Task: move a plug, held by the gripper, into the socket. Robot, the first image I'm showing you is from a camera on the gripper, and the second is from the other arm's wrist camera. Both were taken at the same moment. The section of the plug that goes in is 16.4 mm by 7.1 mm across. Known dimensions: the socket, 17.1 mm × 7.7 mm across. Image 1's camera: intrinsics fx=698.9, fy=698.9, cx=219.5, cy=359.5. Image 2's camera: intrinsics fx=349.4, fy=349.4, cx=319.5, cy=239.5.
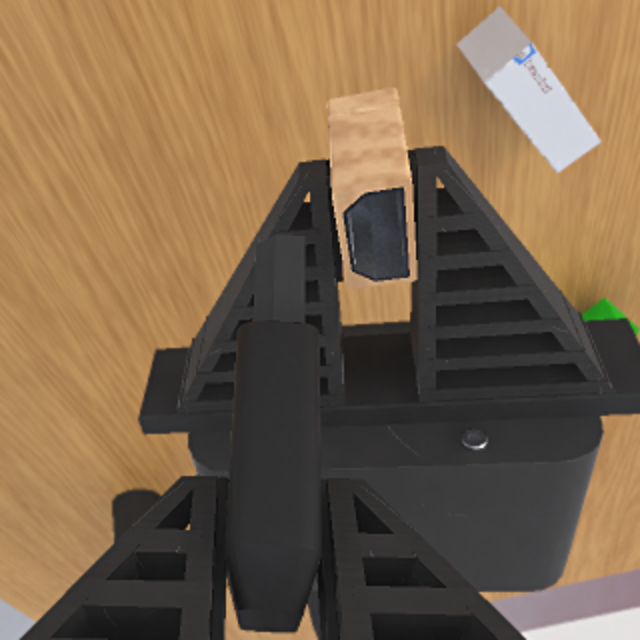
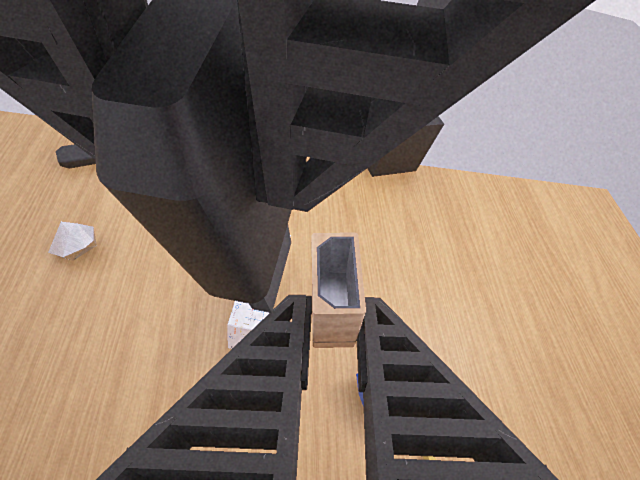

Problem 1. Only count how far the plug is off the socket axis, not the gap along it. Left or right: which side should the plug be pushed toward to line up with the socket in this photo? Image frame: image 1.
right
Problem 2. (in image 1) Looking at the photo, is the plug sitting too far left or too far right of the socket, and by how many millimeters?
Too far left, 15 mm
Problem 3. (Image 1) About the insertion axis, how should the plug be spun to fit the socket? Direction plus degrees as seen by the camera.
CCW 13°
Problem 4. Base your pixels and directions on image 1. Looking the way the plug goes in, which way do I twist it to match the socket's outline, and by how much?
Counterclockwise, 13°
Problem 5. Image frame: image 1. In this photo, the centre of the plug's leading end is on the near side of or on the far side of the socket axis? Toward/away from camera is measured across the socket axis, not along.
Far side
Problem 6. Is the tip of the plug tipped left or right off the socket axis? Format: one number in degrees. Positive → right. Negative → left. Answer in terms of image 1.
1
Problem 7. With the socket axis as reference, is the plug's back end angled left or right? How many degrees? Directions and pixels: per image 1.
1° left
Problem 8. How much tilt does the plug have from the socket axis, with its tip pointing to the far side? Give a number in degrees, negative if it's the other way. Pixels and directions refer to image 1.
-8
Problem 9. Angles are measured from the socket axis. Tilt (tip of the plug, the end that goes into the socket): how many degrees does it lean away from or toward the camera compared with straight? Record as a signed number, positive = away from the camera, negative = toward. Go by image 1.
-8°
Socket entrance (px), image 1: (377, 239)
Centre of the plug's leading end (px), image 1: (278, 268)
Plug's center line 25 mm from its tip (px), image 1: (274, 412)
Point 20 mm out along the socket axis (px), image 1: (387, 342)
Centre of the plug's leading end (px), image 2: (266, 273)
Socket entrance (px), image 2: (337, 270)
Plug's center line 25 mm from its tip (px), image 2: (242, 213)
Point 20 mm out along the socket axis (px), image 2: (343, 214)
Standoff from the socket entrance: 2 mm
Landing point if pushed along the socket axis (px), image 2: (267, 277)
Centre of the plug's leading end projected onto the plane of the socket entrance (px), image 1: (278, 260)
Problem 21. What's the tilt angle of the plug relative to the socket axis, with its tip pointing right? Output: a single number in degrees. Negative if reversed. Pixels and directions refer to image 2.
2
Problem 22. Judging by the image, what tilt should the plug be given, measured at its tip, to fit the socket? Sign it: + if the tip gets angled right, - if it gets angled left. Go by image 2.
-2°
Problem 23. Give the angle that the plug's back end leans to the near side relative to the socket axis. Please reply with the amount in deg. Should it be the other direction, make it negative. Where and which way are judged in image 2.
7
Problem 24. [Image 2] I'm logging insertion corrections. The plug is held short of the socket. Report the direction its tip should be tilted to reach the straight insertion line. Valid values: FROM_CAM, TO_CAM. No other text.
TO_CAM
